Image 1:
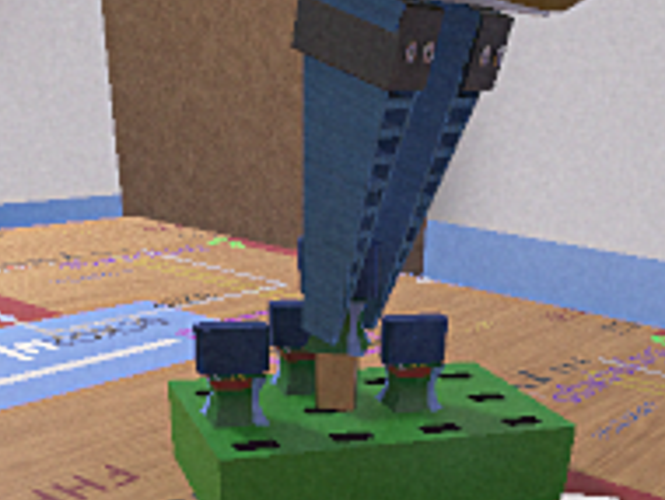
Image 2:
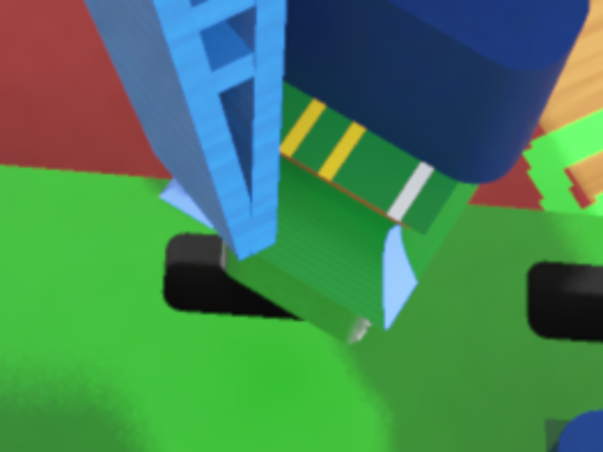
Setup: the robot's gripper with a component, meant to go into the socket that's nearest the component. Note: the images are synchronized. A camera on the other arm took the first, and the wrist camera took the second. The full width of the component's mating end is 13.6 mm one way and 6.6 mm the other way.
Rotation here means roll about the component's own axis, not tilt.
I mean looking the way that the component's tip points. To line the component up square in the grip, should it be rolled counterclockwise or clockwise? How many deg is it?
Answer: 26.8 degrees clockwise
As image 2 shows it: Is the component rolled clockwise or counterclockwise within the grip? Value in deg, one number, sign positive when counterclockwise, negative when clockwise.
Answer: +26.8
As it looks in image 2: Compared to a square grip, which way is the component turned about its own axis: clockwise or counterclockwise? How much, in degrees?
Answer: 26.8 degrees counterclockwise
